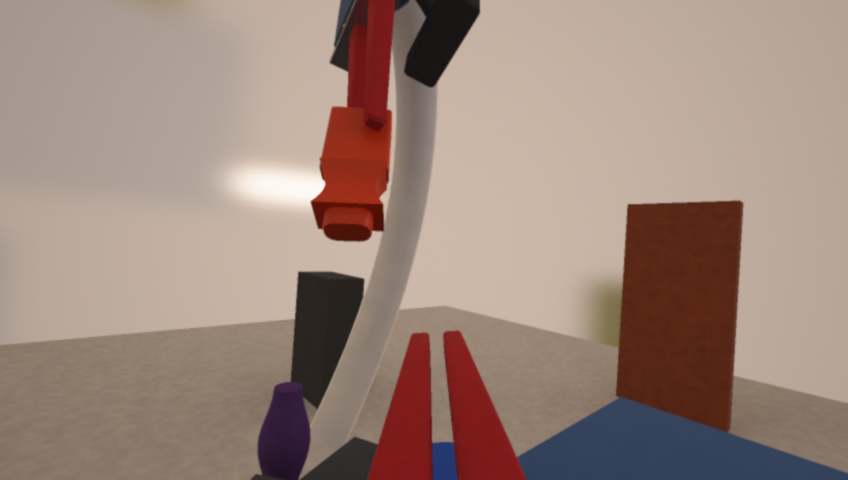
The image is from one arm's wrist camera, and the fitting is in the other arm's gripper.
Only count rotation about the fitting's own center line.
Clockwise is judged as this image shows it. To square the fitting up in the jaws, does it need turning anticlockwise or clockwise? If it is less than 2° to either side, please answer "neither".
clockwise

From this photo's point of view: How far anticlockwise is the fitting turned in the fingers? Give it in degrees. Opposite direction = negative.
27

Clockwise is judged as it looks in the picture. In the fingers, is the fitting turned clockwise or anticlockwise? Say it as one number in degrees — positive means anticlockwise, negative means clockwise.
27

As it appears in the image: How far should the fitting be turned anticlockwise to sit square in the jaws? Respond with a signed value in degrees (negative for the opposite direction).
-27
